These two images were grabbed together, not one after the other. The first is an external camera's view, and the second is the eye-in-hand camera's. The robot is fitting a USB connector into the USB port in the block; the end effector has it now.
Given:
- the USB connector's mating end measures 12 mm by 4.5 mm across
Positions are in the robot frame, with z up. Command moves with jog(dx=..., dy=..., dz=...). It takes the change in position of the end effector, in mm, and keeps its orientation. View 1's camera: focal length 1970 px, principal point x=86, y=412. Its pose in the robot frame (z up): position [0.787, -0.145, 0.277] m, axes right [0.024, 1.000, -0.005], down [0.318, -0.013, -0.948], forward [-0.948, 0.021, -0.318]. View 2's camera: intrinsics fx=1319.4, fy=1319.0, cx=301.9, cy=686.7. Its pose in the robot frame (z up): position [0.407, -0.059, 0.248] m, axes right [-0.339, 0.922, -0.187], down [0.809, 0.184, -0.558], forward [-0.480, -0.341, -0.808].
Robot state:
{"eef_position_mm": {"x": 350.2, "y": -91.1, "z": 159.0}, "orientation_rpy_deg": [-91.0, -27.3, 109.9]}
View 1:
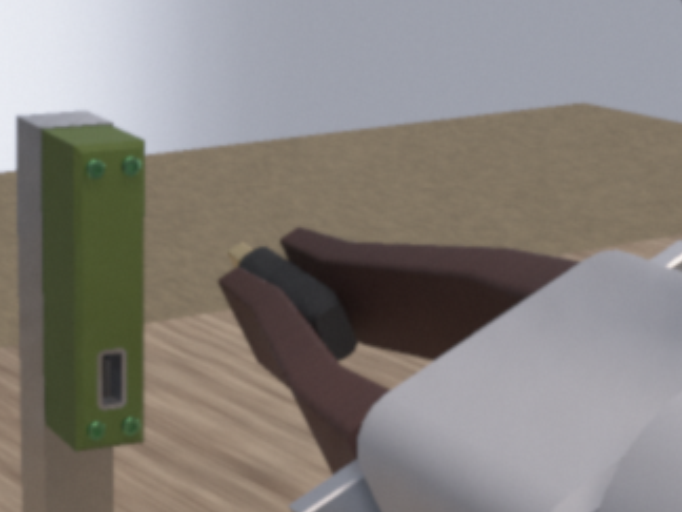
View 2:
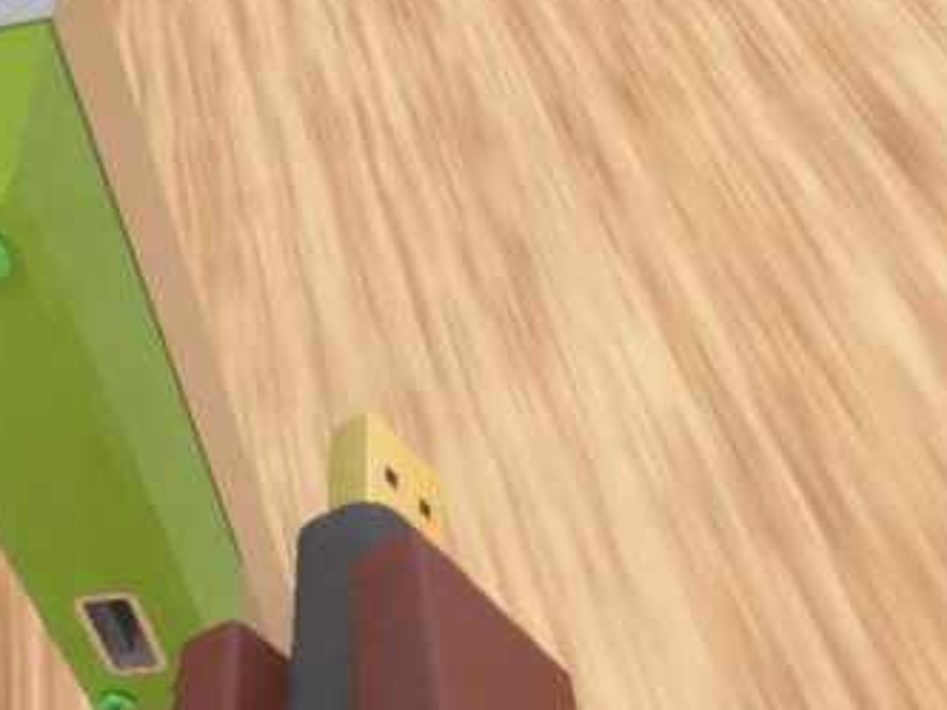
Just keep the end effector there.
jog(dx=0.0, dy=0.0, dz=0.0)
